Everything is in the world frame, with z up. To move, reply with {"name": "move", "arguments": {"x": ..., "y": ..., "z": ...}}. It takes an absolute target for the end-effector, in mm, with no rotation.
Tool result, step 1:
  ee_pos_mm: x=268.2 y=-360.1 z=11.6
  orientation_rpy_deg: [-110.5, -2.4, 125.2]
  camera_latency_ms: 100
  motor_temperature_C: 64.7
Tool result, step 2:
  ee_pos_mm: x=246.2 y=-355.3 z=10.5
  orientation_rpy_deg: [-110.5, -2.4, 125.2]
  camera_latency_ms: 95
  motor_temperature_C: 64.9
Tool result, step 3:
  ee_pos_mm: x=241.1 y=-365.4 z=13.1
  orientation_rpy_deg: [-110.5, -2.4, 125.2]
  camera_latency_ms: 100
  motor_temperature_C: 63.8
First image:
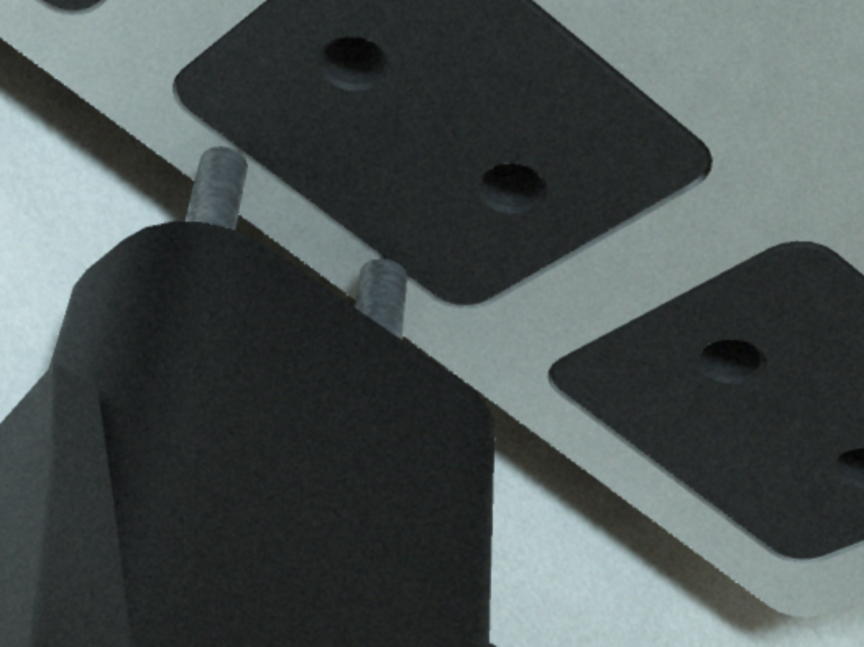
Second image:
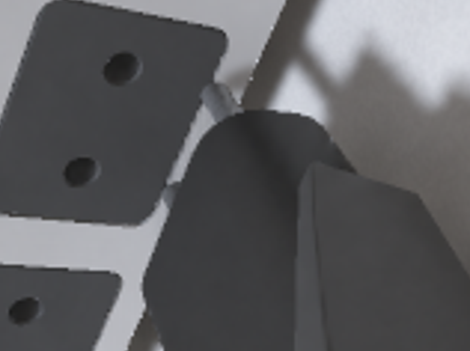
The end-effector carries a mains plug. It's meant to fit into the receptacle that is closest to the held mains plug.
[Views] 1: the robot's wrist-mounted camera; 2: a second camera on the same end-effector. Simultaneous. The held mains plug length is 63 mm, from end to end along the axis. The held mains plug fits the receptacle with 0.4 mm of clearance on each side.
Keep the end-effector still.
{"name": "move", "arguments": {"x": 241.1, "y": -365.4, "z": 13.1}}
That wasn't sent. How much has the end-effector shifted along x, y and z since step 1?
x=-27.1 y=-5.3 z=1.5
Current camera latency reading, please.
100 ms
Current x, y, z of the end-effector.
x=241.1 y=-365.4 z=13.1
